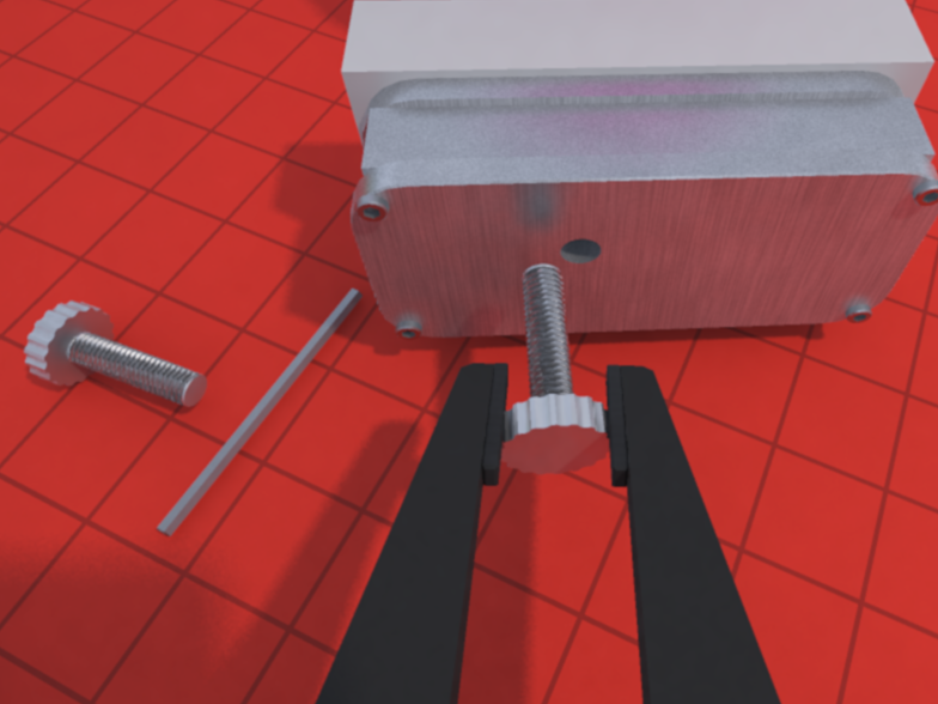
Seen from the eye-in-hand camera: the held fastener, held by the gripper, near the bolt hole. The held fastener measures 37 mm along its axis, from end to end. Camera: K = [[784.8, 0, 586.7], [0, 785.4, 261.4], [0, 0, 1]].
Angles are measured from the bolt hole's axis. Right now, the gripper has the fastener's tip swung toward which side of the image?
Left

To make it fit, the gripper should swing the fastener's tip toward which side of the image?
Right

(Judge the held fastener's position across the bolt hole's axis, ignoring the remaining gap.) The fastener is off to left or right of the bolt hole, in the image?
Left

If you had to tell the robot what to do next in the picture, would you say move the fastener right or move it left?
I'd say move it right.

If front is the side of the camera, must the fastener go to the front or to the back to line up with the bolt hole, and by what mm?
To the back, 2.7 mm.

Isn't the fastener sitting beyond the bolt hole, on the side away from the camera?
No

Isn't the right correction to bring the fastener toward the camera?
No

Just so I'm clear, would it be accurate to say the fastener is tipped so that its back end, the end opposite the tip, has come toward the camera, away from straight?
Yes
